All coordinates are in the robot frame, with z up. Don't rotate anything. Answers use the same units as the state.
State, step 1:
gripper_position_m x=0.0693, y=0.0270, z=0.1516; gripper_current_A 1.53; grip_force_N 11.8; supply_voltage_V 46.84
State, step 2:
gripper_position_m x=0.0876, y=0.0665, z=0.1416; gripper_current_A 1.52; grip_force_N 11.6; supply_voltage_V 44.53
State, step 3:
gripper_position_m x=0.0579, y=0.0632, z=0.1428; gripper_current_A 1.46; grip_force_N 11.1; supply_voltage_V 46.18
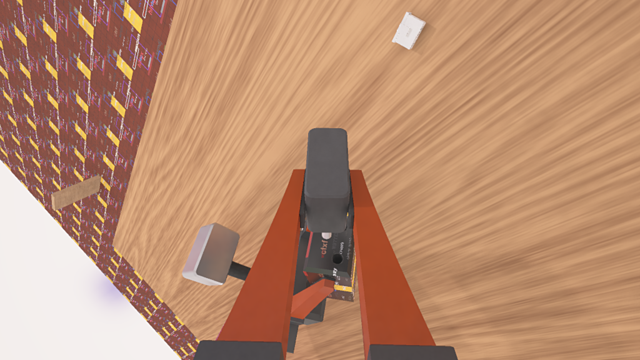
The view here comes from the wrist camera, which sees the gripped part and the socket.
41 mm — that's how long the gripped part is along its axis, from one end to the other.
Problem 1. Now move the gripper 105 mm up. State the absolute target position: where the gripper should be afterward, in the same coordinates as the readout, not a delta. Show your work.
Now at x=0.0579, y=0.0632, z=0.1428
Move by x=0.0000, y=0.0000, z=0.1050
x: 0.0579 + 0.0000 = 0.0579
y: 0.0632 + 0.0000 = 0.0632
z: 0.1428 + 0.1050 = 0.2478
So: x=0.0579, y=0.0632, z=0.2478
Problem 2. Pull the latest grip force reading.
11.1 N
